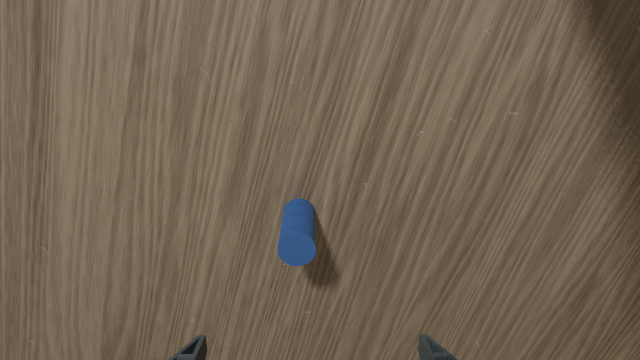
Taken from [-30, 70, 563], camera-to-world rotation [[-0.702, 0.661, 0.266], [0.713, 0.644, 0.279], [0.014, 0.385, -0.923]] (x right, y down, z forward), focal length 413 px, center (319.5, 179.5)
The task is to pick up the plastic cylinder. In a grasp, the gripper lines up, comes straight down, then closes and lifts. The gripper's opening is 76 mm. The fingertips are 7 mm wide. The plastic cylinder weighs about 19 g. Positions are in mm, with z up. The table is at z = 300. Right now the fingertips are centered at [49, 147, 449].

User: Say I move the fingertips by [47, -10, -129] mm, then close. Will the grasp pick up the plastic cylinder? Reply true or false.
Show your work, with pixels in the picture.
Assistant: Open fingertips: [197, 228] and [311, 228]
Their height above the table: 19 mm
Way in: a finger hits the plastic cylinder at [313, 257].
Answer: false
